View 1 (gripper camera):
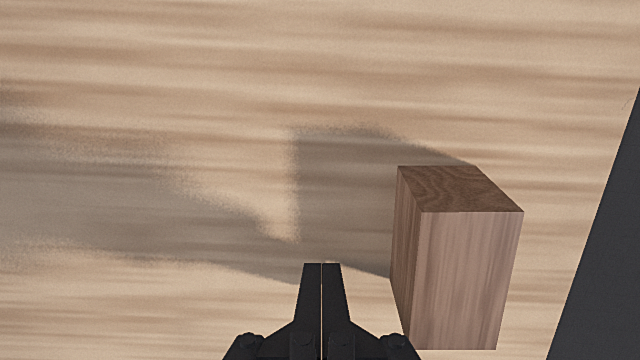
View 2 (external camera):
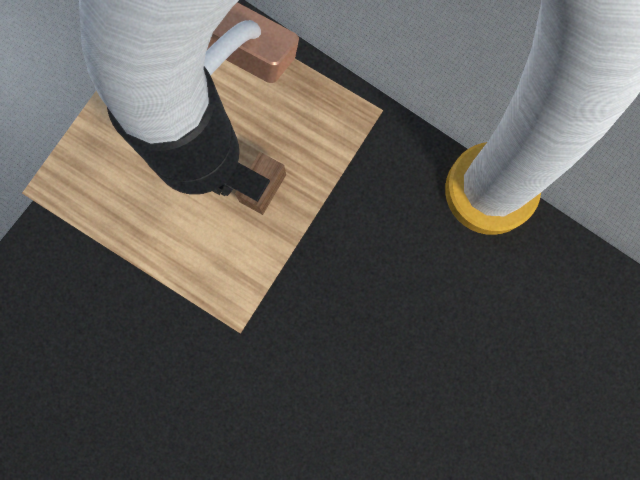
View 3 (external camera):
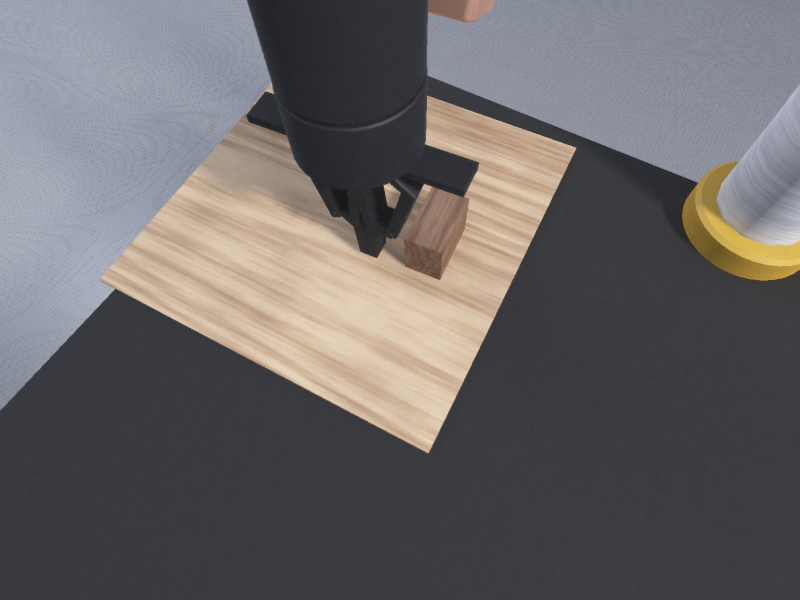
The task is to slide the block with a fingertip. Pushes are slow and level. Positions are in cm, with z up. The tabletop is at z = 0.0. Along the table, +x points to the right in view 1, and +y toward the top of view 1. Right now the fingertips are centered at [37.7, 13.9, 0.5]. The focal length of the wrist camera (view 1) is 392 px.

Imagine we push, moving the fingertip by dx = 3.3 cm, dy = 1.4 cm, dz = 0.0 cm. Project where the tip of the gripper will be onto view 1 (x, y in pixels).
[413, 249]

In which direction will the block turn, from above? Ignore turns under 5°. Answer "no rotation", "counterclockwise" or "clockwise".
counterclockwise
